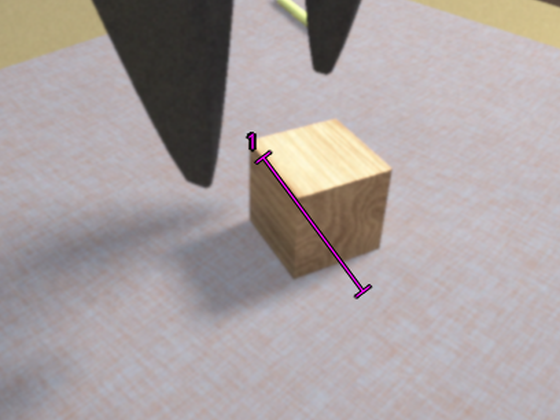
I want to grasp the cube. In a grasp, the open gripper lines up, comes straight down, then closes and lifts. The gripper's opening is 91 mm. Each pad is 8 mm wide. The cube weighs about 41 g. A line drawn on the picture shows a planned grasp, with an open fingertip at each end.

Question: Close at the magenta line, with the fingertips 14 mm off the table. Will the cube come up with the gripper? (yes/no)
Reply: yes
